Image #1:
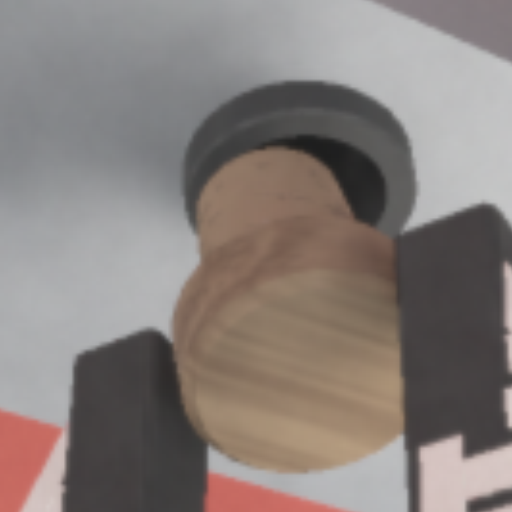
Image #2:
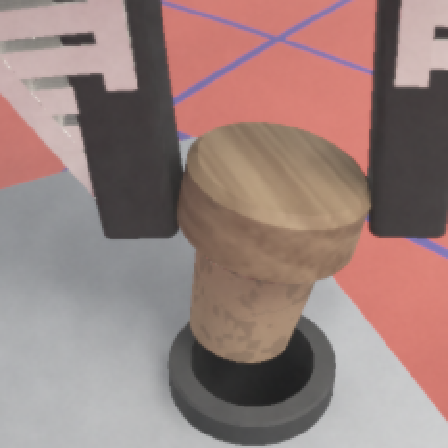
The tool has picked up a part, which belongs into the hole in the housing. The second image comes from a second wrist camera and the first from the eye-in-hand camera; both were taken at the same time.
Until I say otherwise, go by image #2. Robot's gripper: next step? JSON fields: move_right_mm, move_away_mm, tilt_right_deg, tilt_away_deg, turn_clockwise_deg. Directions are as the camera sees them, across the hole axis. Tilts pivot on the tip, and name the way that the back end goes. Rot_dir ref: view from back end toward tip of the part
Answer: {"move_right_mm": 1.8, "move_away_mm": -2.9, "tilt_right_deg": -9, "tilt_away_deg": -4, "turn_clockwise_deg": 0}
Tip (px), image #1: (269, 209)
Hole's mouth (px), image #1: (301, 200)
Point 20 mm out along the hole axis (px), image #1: (318, 366)
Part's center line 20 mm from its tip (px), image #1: (307, 352)
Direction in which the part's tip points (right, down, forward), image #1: [-0.16, -0.63, 0.76]
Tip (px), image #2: (240, 325)
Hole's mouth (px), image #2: (252, 357)
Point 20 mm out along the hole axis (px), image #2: (259, 234)
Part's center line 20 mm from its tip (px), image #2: (275, 194)
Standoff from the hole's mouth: 2.6 mm
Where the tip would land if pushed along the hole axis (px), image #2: (239, 340)
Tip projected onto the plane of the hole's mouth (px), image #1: (267, 189)
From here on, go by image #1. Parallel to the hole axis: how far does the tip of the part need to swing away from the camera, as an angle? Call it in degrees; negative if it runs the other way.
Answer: -8
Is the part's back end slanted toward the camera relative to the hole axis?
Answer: Yes
